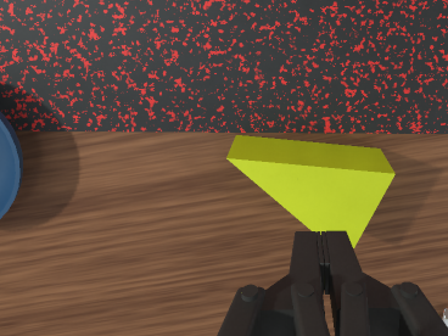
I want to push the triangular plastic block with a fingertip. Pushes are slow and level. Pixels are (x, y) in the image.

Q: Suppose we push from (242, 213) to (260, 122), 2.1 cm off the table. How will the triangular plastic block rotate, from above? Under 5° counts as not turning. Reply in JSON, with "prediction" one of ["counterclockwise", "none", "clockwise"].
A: {"prediction": "clockwise"}
